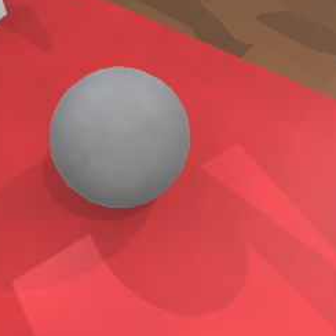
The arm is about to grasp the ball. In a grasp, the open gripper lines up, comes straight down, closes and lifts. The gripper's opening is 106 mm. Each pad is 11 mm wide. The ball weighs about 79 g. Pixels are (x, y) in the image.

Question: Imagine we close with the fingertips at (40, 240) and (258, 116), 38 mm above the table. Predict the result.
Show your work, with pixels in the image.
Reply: Way in: clear.
The fingers overlap it by 13 mm from their tips.
They meet a corner or a slope.
That's too steep for friction to hold.
Answer: It slips out as the fingers close.
